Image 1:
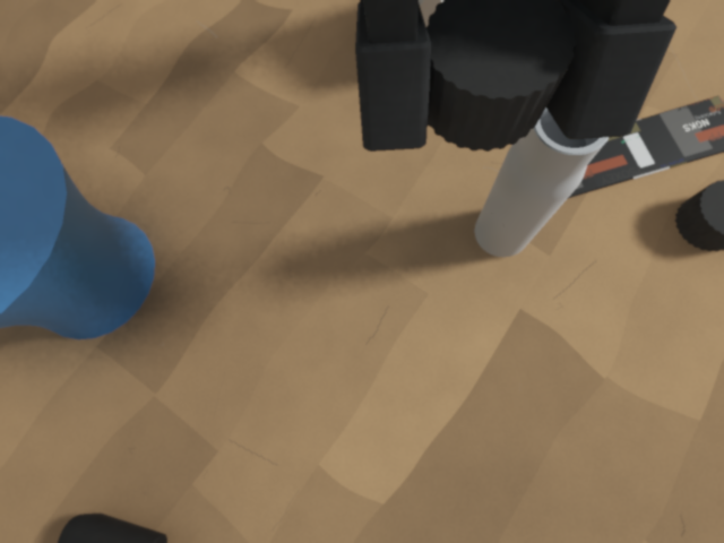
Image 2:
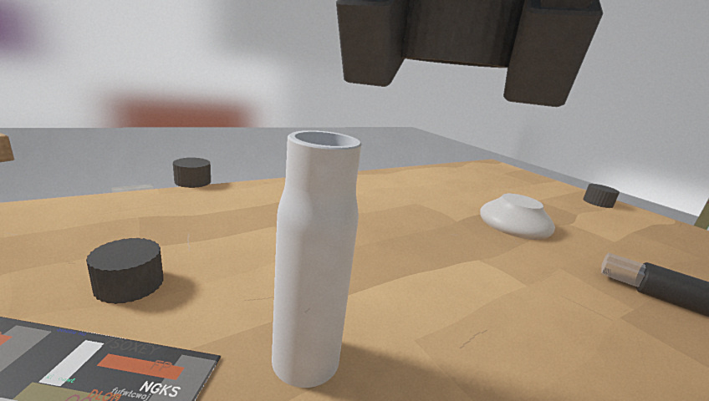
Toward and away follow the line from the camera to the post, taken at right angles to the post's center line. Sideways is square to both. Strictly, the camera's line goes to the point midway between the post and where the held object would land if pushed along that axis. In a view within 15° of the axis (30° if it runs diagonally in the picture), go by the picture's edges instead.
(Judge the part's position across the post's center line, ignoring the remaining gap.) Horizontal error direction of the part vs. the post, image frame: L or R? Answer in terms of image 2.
R
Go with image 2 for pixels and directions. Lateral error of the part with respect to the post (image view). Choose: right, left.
Right
